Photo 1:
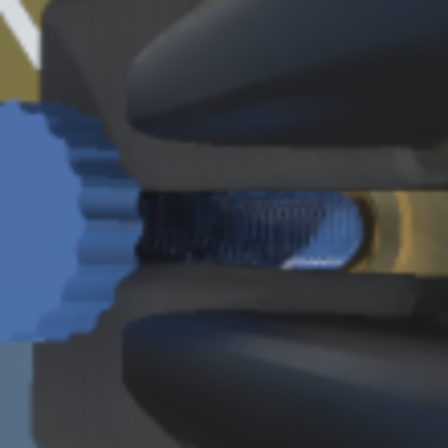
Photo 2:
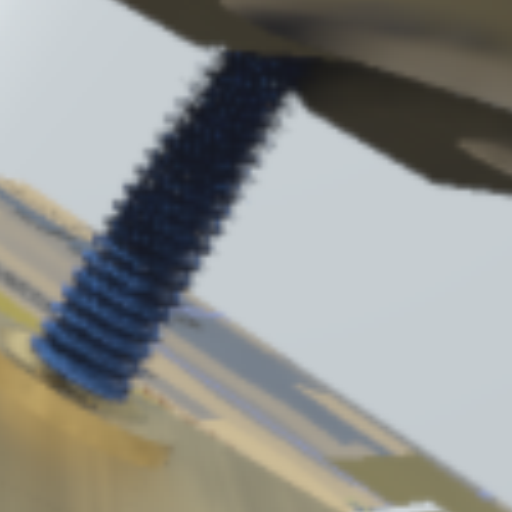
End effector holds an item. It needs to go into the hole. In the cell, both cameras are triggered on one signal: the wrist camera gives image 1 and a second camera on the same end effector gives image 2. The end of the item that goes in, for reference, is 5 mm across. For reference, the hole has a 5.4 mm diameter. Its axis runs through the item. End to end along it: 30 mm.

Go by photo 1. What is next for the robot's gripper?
It's lined up and straight, so push it straight in.
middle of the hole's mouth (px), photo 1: (328, 228)
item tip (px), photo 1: (329, 228)
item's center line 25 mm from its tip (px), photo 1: (55, 222)
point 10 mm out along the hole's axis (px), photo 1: (231, 226)
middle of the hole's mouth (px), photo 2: (73, 375)
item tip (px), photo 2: (76, 373)
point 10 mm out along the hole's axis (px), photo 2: (195, 170)
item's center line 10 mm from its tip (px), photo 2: (198, 168)
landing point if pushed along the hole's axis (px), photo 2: (74, 376)
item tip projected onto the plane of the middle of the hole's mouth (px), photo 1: (330, 228)
